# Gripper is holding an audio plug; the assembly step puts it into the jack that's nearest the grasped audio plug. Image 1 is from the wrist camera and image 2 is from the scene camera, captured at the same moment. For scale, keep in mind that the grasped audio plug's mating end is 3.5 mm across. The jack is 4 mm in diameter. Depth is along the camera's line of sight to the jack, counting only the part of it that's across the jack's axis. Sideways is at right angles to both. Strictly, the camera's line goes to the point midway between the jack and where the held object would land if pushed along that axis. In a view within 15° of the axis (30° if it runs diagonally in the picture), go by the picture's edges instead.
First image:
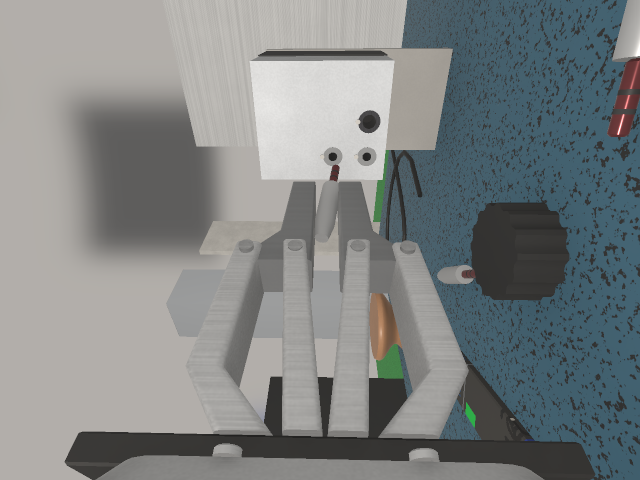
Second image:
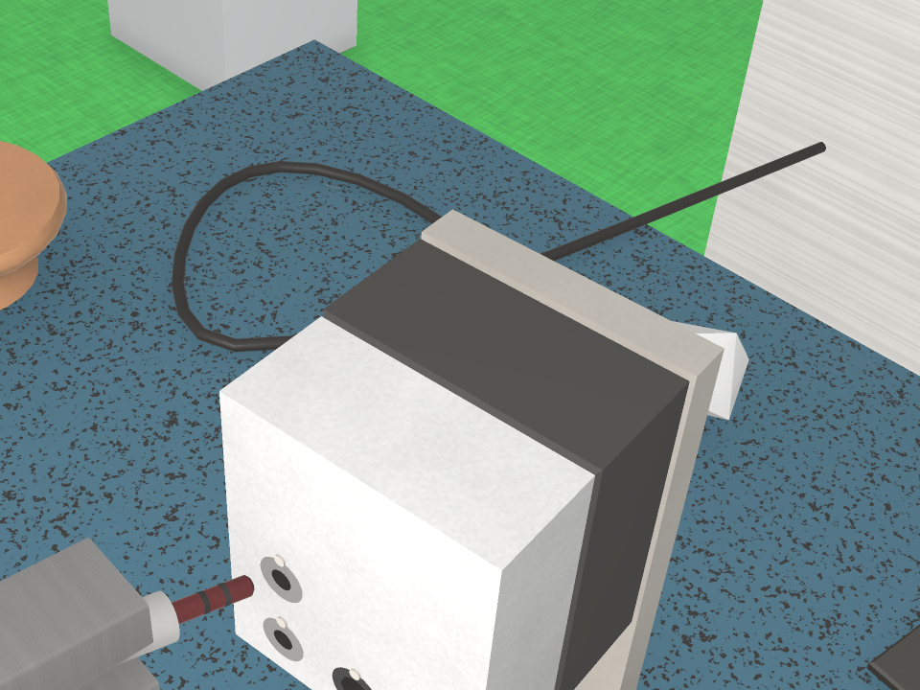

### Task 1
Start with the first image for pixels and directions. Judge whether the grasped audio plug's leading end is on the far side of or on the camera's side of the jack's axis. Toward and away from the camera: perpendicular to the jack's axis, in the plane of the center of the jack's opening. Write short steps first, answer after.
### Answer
The first image: tip at [336, 167], jack at [332, 156]
The second image: tip at [250, 584], jack at [281, 579]
Let g be the gap along the axis, d the offset away from the first image's camera, and s the offset to the right in the first image
s ≈ 1.3 mm
In the first image it looks 4.6 mm out along the axis: 0.32 g + 0.95 d - 0.01 s = 4.6
In the second image it looks 4.0 mm out along the axis: 0.89 g + 0.24 d + 0.38 s = 4.0
Solving: g = 2.9 mm, d = 3.9 mm
Answer: far side

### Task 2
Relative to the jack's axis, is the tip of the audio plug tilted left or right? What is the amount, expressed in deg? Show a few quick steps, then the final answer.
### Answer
Tip at [336, 167]
30 mm back along its center line: [326, 214]
If it were straight, that would be at [337, 195]
The difference has a component of 12.2 px left
At about 2.61 px/mm, that's 12.2 / 2.61 = 4.7 mm
Its back end leans asin(4.7 / 30) = 9° that way, so its tip points right
Answer: right, 9°

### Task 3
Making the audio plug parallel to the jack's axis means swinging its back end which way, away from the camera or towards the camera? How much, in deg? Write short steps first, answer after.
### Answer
If it were straight, the audio plug would be seen about 21° from end-on
It's seen about 38° from end-on
Its back end leans 38 - 21 = 17° away from the camera, so its tip points towards the camera
Answer: towards, 17°

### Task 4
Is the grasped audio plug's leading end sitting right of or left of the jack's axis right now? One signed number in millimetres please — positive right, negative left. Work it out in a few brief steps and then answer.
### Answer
Tip at [336, 167], jack at [332, 156]
Gap along the axis ≈ 2.9 mm
Pushed straight in, it lands at [335, 164]
Its miss has a component of 2.8 px right
Scale that way ≈ 2.22 px/mm
Offset = 2.8 / 2.22 = 1.3 mm
Answer: 1.3

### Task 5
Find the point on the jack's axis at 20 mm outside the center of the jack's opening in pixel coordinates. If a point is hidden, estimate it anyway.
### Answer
[333, 173]

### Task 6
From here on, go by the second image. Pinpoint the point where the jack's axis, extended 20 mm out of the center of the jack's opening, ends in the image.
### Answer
[186, 663]

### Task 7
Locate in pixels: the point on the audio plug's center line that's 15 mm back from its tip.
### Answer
[161, 618]

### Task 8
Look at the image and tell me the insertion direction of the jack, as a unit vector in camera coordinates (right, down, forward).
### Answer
[0.61, -0.50, 0.62]

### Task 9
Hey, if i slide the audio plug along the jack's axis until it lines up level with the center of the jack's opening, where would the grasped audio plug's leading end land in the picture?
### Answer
[263, 573]

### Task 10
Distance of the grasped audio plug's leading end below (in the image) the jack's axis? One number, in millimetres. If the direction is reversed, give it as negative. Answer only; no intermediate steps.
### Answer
-2.6

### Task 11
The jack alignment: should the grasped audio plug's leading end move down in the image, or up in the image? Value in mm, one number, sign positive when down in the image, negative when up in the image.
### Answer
2.6
